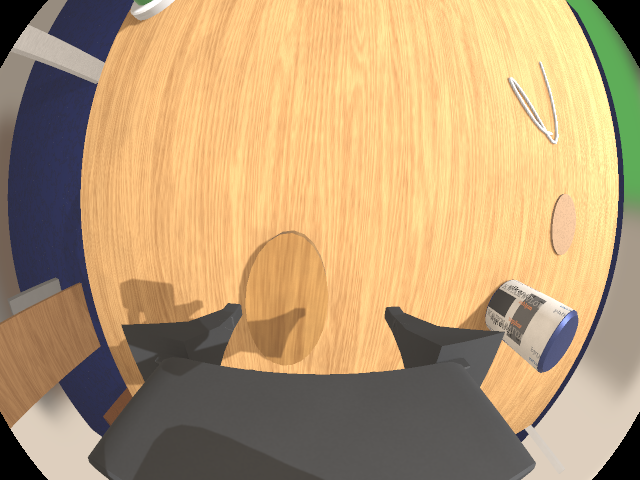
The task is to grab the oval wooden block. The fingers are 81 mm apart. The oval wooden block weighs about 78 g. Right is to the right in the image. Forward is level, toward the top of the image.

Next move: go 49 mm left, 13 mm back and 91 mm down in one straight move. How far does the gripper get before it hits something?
About 82 mm
